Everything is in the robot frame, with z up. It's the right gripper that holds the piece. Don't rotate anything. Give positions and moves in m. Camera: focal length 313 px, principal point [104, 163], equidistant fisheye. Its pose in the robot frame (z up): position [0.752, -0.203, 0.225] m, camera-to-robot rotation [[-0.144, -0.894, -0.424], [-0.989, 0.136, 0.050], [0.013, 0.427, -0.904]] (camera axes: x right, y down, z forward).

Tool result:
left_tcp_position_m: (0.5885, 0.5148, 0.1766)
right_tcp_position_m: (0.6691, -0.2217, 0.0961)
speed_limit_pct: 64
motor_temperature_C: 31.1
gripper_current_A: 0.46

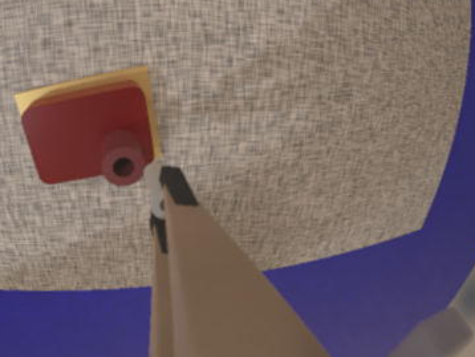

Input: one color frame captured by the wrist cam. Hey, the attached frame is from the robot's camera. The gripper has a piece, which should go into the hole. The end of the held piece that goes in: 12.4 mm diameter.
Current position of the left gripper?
(0.5885, 0.5148, 0.1766)

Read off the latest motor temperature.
31.1 C

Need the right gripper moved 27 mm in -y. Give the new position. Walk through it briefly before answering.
Now at (0.6691, -0.2217, 0.0961)
Move by (0.0000, -0.0270, 0.0000)
x: 0.6691 + 0.0000 = 0.6691
y: -0.2217 - 0.0270 = -0.2487
z: 0.0961 + 0.0000 = 0.0961
=> (0.6691, -0.2487, 0.0961)
